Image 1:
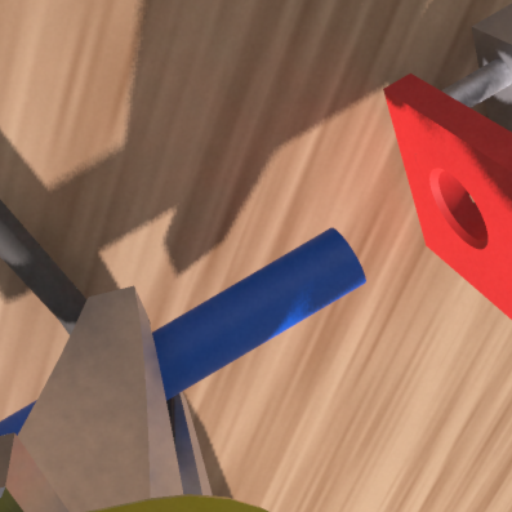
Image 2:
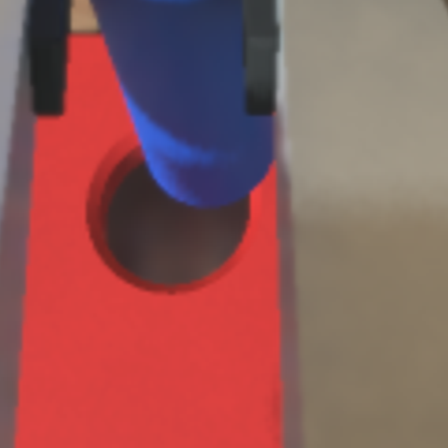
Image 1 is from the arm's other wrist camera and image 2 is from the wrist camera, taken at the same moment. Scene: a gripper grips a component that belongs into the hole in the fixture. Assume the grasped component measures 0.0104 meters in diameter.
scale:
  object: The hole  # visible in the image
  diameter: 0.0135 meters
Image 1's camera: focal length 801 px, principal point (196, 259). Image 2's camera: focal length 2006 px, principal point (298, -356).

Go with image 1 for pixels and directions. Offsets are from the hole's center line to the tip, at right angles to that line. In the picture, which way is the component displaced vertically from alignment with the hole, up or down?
Up
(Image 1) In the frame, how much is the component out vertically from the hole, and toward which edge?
2.6 mm, toward the top edge
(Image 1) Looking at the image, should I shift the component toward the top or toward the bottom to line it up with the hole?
Shift it toward the bottom of the image.
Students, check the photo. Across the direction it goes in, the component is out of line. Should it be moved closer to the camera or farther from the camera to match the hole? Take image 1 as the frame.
Farther
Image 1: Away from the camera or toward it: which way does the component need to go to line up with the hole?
away
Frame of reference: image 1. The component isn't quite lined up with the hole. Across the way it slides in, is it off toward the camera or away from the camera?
toward
